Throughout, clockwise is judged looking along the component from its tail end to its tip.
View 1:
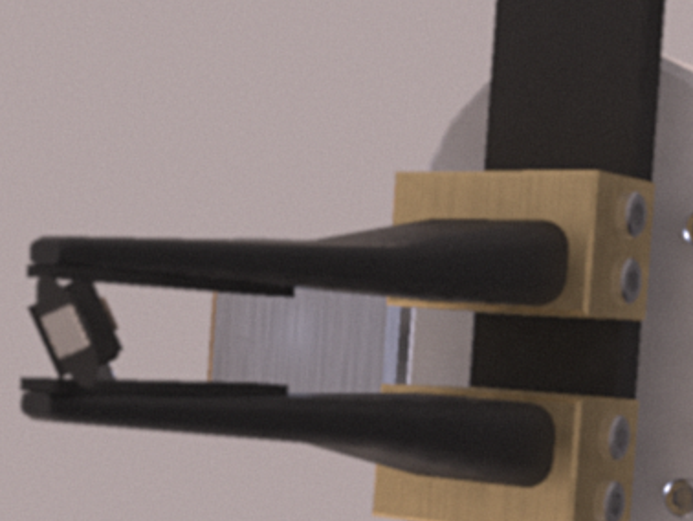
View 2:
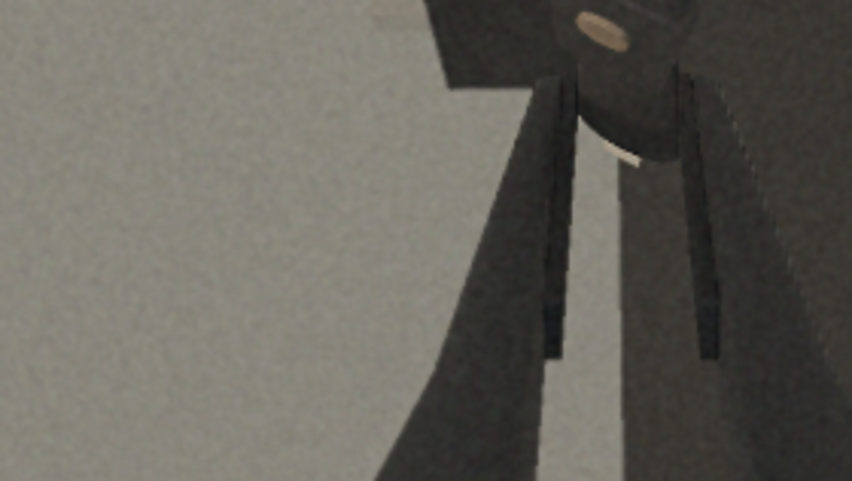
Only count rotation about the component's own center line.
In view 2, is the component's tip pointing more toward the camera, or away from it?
away
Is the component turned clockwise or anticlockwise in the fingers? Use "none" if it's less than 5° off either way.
clockwise
